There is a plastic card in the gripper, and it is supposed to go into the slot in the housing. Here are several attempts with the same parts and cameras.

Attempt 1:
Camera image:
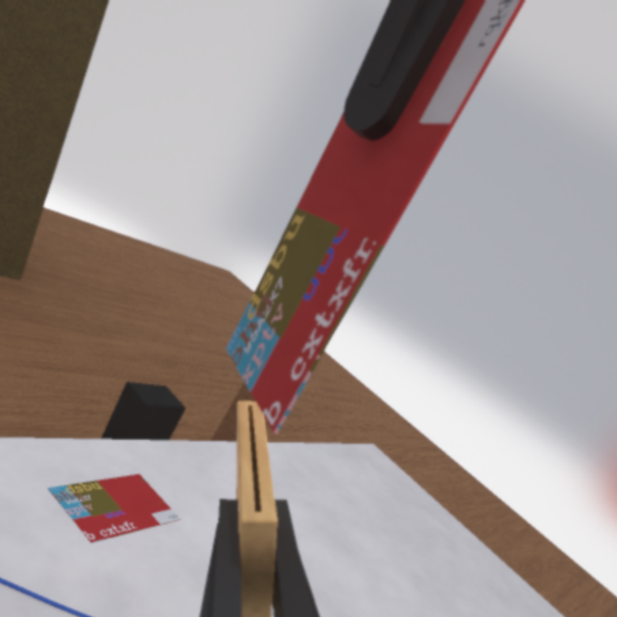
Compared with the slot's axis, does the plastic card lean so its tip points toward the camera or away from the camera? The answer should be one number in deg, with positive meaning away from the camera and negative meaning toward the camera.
-5
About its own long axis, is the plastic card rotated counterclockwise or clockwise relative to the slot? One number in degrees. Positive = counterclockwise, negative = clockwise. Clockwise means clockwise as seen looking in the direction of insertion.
12
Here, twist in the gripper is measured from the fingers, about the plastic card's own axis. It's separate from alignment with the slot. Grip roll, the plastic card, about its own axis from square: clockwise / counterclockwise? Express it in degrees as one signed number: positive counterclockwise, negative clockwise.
-24
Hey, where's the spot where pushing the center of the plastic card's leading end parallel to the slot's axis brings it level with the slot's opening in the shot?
[246, 424]

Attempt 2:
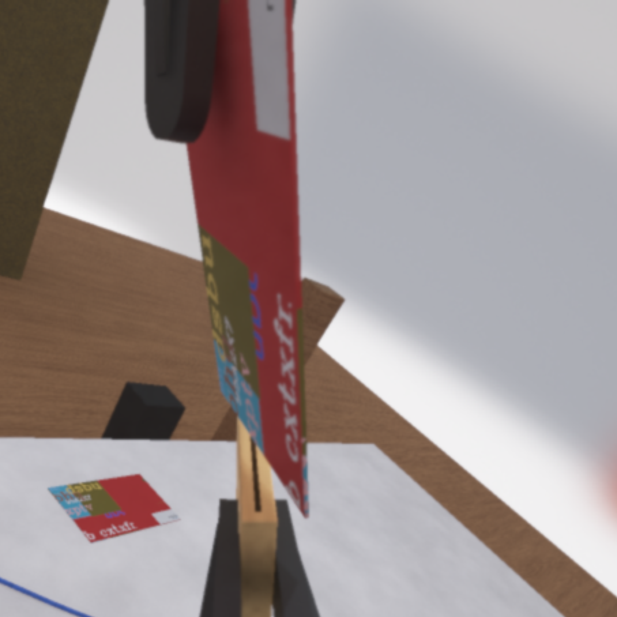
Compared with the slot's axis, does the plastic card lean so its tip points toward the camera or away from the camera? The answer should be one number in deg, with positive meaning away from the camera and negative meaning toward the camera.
9
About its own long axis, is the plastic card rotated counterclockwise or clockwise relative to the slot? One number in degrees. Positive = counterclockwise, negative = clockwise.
18
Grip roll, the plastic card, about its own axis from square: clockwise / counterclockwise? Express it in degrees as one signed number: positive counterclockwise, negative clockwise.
-15
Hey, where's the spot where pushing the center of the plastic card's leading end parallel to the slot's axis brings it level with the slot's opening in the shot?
[257, 464]

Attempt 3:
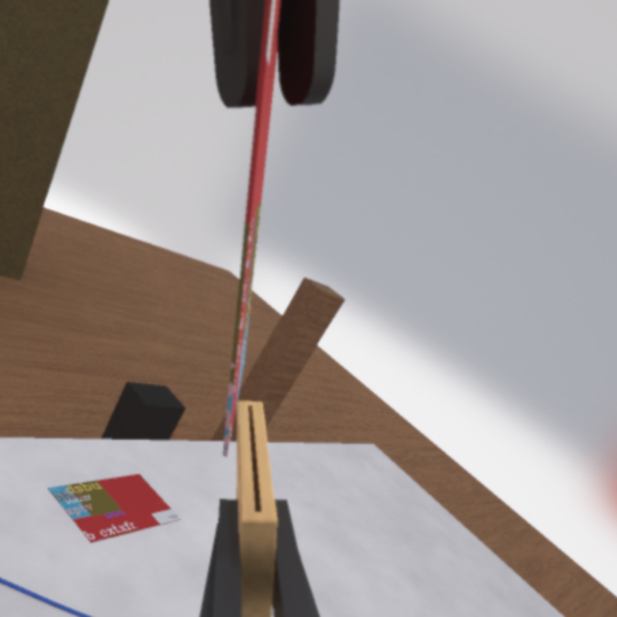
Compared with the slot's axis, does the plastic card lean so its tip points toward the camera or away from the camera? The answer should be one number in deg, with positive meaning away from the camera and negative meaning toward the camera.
0
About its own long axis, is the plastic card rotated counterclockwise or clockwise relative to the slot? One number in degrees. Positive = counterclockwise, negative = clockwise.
-5
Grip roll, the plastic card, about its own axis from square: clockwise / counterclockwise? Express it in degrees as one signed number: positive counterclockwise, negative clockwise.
-32
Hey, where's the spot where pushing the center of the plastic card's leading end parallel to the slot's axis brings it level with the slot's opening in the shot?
[234, 445]

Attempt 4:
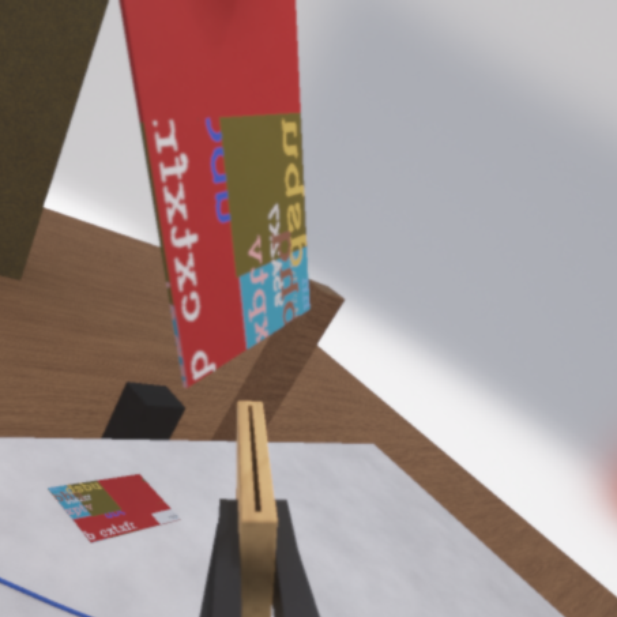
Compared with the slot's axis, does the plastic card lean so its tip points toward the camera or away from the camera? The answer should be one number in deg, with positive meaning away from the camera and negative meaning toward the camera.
0
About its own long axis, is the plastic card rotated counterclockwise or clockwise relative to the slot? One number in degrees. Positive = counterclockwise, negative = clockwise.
-32
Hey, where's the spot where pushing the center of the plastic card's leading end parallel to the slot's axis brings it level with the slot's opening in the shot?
[252, 449]

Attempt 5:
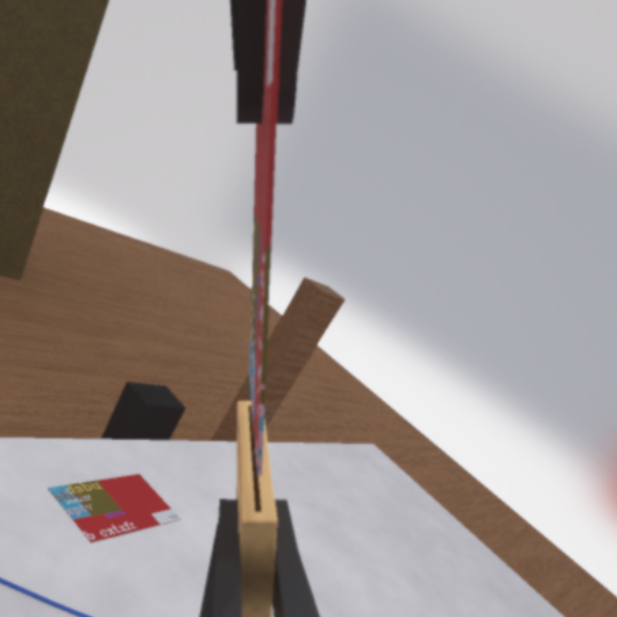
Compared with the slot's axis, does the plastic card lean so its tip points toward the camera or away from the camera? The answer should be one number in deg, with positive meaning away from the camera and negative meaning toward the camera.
0
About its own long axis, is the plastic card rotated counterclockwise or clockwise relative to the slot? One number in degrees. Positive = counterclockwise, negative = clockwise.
0
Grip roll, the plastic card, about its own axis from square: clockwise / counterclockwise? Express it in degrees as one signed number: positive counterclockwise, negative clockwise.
0
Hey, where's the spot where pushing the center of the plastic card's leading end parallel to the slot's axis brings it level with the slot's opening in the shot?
[253, 449]
